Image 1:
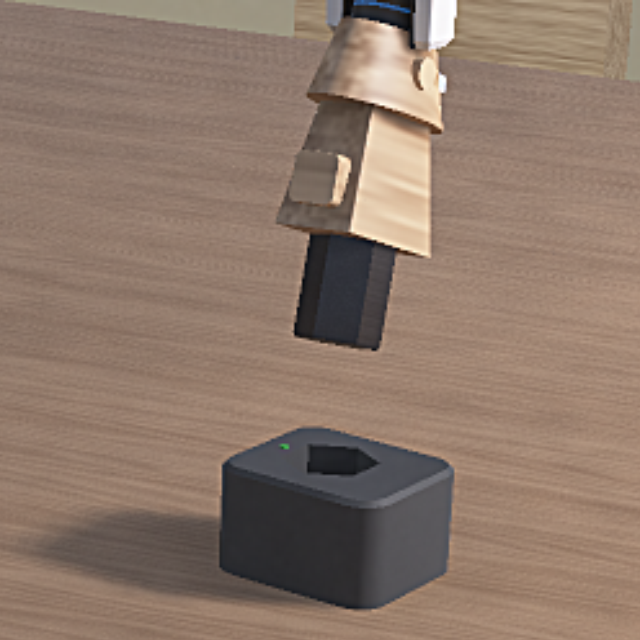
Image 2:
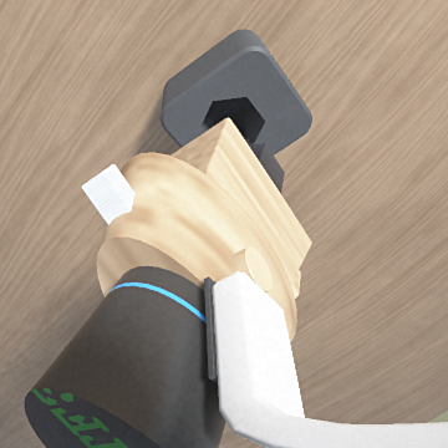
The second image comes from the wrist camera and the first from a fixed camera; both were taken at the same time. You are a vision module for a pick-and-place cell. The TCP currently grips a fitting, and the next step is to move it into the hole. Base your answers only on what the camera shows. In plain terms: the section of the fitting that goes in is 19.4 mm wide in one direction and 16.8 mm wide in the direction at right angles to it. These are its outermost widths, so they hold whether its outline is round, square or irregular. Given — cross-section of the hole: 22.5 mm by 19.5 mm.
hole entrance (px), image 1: (330, 460)
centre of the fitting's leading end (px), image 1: (336, 343)
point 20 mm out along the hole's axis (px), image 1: (334, 375)
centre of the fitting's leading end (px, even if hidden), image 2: (250, 172)
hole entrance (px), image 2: (232, 125)
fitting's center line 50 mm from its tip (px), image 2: (210, 263)
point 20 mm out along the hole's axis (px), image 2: (239, 155)
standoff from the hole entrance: 28 mm
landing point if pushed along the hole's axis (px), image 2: (238, 127)
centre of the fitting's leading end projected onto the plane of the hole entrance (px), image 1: (329, 463)
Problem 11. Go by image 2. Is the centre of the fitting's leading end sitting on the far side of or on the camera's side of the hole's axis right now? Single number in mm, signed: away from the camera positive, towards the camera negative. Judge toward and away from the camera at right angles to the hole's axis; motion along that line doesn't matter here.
1
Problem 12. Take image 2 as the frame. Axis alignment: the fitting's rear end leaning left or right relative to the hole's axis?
left
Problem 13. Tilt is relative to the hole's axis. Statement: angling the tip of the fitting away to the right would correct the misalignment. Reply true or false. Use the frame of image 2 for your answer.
false
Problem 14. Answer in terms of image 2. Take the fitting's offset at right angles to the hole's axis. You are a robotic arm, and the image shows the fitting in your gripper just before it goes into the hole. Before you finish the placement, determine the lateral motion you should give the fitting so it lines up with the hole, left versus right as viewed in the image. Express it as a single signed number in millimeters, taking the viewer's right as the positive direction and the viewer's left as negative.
-2 mm
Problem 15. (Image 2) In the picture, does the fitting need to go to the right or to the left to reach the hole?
It needs to go to the left.
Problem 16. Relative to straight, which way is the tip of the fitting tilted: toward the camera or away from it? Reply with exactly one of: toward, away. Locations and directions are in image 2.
away
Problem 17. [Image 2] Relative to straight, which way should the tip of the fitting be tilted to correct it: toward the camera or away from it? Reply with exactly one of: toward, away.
toward
